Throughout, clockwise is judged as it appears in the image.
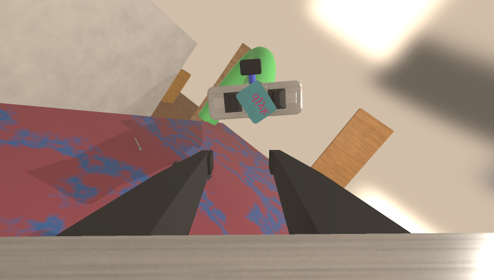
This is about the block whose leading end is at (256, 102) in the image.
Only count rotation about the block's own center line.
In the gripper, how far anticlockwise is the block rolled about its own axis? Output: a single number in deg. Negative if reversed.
30

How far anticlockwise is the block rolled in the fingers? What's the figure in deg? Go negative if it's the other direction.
30
